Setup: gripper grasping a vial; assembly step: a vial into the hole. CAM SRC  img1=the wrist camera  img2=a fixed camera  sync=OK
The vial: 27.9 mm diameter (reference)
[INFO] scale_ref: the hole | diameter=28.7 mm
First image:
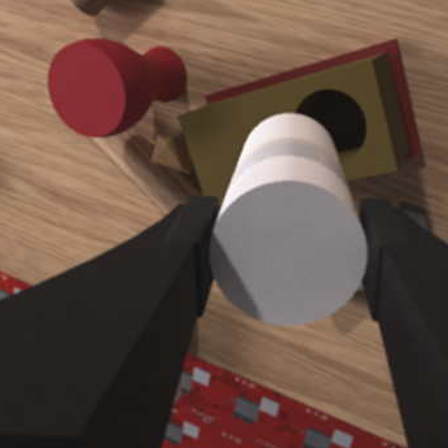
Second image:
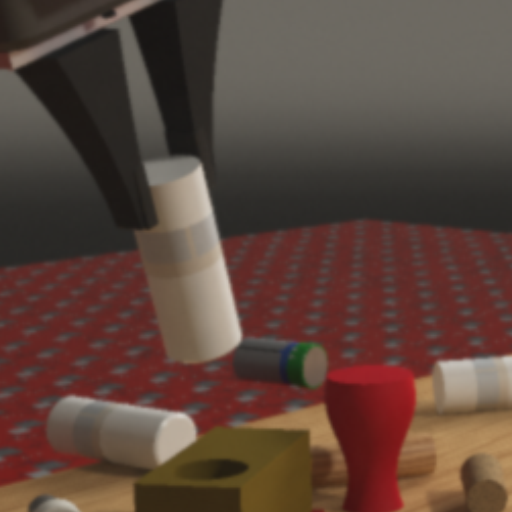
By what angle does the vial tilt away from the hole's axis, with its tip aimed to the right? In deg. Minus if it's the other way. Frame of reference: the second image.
10

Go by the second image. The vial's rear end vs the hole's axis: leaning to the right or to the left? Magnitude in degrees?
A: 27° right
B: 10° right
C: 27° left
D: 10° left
D

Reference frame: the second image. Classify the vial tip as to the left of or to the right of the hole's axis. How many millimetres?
left, 0.2 mm

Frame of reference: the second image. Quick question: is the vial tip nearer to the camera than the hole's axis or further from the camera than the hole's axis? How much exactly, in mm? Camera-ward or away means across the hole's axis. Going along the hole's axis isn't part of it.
nearer, 0.2 mm

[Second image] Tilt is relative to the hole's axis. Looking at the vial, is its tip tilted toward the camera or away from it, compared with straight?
away

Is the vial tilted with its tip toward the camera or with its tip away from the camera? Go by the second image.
It's tilted 15° with its tip away from the camera.
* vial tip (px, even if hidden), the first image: (289, 159)
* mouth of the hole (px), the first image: (328, 127)
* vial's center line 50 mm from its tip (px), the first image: (288, 216)
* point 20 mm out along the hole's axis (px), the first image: (314, 139)
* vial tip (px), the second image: (204, 346)
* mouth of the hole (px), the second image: (210, 469)
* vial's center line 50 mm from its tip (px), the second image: (174, 225)
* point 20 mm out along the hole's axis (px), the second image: (208, 418)
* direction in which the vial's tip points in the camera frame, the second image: [0.12, 0.89, 0.43]
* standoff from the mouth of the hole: 47.7 mm
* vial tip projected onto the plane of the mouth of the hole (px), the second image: (209, 469)
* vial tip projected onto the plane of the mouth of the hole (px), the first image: (329, 128)

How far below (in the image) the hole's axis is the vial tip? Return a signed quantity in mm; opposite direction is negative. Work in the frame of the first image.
0.1
